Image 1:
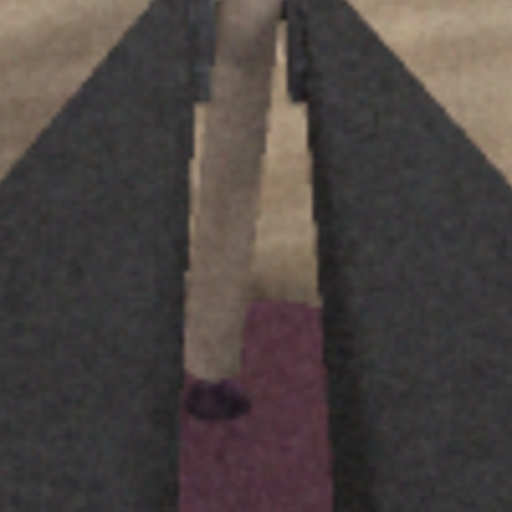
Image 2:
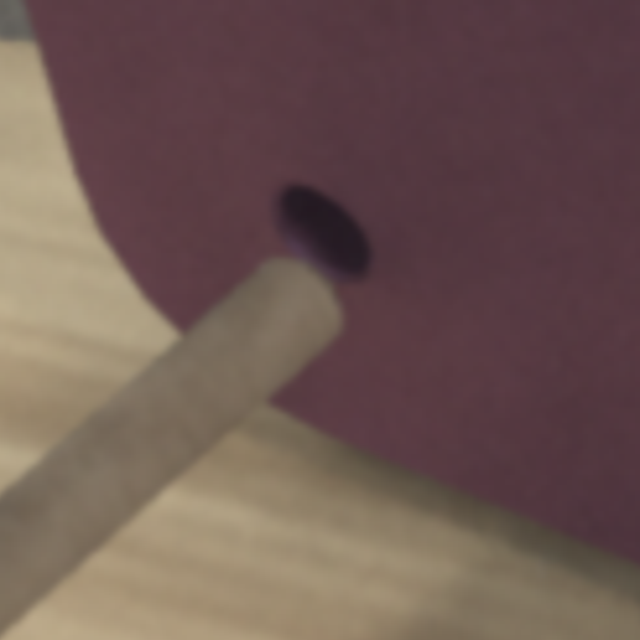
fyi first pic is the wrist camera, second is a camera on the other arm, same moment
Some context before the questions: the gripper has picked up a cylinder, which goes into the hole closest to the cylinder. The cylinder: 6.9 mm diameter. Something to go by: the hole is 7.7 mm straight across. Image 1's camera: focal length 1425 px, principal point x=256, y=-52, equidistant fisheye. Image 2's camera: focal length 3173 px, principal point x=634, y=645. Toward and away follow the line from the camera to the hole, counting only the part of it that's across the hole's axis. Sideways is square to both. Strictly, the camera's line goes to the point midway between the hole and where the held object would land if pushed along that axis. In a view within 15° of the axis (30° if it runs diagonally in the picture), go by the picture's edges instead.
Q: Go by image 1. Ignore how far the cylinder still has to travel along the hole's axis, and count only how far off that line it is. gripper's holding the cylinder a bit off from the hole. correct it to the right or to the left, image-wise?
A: to the right

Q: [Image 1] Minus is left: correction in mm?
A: 0.7 mm

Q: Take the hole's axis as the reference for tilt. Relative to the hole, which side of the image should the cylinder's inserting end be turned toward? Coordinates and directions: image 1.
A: Right

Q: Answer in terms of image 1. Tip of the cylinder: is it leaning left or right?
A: Left.

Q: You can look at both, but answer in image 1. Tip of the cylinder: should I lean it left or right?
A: Right.

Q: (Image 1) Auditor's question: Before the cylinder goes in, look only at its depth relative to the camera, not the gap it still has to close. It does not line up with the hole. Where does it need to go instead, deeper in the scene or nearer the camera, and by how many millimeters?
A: Nearer the camera, 2.5 mm
